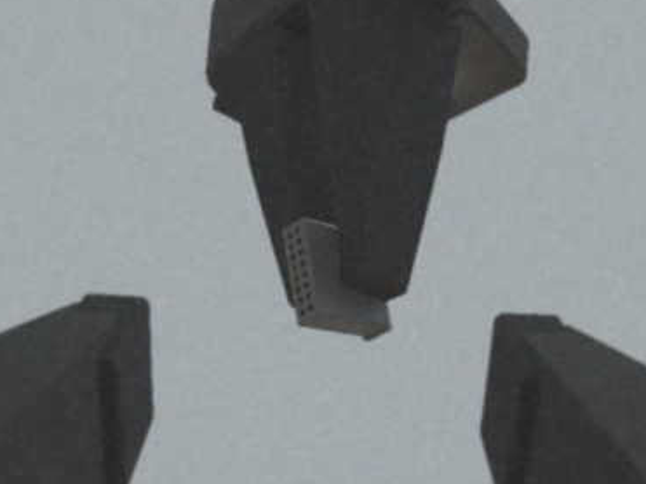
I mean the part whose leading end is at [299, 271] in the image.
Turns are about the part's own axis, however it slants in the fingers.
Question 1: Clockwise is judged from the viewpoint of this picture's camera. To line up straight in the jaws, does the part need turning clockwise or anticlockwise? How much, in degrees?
4 degrees clockwise
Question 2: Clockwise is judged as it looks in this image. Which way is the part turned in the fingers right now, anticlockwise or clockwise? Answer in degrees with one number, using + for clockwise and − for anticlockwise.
-4
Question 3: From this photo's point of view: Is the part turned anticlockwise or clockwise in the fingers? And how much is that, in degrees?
4 degrees anticlockwise
